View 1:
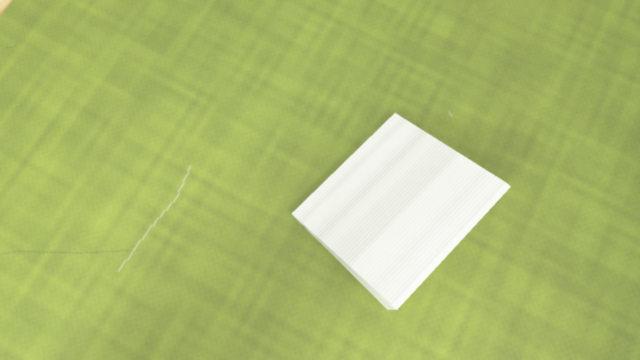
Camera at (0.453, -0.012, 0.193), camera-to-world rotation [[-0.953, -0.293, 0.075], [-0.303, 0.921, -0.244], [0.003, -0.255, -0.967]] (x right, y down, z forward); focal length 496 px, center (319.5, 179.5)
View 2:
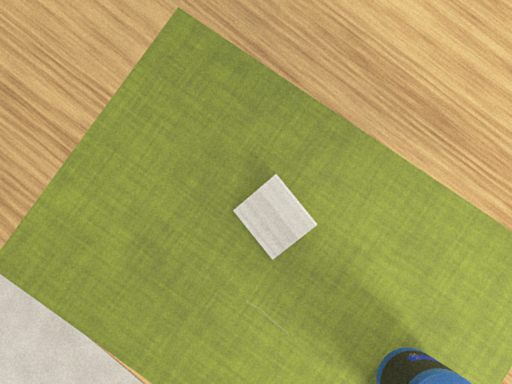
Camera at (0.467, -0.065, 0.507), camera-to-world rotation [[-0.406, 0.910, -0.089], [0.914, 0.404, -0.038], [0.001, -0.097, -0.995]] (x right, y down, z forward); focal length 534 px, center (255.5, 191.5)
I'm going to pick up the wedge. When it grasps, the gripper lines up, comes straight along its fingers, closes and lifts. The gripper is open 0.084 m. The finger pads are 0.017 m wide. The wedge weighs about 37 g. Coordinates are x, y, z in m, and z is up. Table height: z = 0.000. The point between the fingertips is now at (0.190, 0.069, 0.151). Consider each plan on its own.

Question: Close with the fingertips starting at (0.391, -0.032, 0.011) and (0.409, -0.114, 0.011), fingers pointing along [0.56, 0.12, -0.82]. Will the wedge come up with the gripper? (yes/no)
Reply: no

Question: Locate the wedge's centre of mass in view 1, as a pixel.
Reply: (406, 215)

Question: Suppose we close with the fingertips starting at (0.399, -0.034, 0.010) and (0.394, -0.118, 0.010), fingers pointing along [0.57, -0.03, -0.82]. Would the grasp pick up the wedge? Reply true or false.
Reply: false
